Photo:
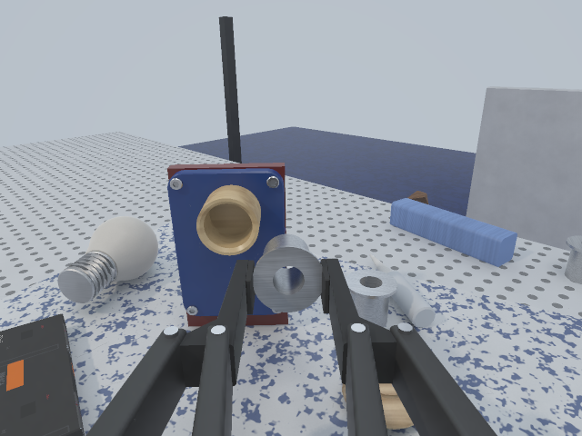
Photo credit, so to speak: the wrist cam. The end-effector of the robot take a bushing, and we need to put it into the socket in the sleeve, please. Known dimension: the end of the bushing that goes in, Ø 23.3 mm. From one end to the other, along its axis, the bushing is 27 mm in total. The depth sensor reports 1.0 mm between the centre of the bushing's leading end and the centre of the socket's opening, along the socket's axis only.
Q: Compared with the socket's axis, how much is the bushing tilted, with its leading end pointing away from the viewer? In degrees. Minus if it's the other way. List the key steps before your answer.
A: Leading end at x=286, y=255
20 mm back along its center line: x=288, y=273
If it were straight, that would be at x=286, y=276
The difference has a component of 2.9 px toward the viewer
At about 1.95 px/mm, that's 2.9 / 1.95 = 1.5 mm
Its tail end leans asin(1.5 / 20) = 4° that way, so its leading end points away from the viewer
So: 4

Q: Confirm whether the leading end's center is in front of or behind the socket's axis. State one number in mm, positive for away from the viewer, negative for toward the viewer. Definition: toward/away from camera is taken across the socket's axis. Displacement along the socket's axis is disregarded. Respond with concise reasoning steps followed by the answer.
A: Leading end at x=286, y=255, socket at x=227, y=227
Gap along the axis ≈ 1.0 mm
Pushed straight in, it lands at x=286, y=254
Its miss has a component of 18.6 px away from the viewer
Scale that way ≈ 1.84 px/mm
Offset = 18.6 / 1.84 = 10.1 mm
So: 10.1

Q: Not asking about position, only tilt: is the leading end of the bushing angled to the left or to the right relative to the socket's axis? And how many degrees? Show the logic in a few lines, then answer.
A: Leading end at x=286, y=255
20 mm back along its center line: x=288, y=273
If it were straight, that would be at x=286, y=276
The difference has a component of 0.8 px to the right
At about 2.21 px/mm, that's 0.8 / 2.21 = 0.4 mm
Its tail end leans asin(0.4 / 20) = 1° that way, so its leading end points to the left
So: 1° left

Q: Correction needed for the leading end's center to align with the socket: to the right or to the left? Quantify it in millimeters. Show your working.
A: Leading end at x=286, y=255, socket at x=227, y=227
Gap along the axis ≈ 1.0 mm
Pushed straight in, it lands at x=286, y=254
Its miss has a component of 62.3 px to the right
Scale that way ≈ 2.04 px/mm
Offset = 62.3 / 2.04 = 30.5 mm
So: 30.5 mm left
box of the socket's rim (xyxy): [203, 204, 252, 249]
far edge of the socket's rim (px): x=225, y=249
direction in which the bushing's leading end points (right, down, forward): [-0.04, -0.31, 0.95]
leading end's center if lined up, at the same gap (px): x=227, y=228
